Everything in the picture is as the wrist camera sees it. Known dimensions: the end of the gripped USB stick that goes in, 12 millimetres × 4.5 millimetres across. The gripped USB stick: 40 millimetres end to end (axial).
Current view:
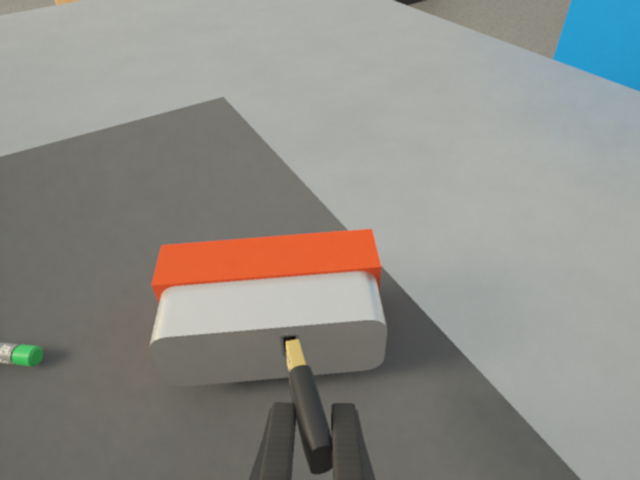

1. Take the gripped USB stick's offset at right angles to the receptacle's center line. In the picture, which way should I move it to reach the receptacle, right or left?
left
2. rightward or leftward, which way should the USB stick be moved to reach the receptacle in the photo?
leftward
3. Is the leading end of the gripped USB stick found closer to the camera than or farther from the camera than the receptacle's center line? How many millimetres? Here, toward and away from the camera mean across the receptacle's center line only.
12 mm closer
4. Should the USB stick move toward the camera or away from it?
away
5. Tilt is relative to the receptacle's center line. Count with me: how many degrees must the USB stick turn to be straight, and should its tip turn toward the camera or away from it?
8 degrees, toward the camera.
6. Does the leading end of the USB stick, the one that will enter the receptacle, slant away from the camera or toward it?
away
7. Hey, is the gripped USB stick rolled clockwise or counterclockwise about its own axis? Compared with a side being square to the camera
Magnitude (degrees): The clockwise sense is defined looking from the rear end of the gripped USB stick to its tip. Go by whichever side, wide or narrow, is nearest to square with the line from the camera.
8° clockwise
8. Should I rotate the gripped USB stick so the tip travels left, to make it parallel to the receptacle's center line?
No
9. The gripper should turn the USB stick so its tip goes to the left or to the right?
So the tip goes to the right.
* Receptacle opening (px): [290, 345]
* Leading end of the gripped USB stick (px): [292, 351]
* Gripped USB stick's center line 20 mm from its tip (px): [305, 400]
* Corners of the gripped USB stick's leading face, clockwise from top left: [285, 341], [298, 338], [299, 362], [287, 364]
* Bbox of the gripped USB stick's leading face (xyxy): [285, 338, 299, 364]
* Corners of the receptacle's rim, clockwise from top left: [282, 336], [295, 335], [298, 354], [285, 355]
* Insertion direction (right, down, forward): [-0.08, -0.68, 0.73]
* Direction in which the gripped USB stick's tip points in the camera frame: [-0.25, -0.56, 0.79]
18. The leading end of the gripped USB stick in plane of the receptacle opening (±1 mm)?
No
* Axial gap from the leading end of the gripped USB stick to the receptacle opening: 11 mm
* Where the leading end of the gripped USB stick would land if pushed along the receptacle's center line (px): [291, 326]
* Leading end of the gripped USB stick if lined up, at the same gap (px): [291, 371]
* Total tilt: 13°
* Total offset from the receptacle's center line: 12 mm
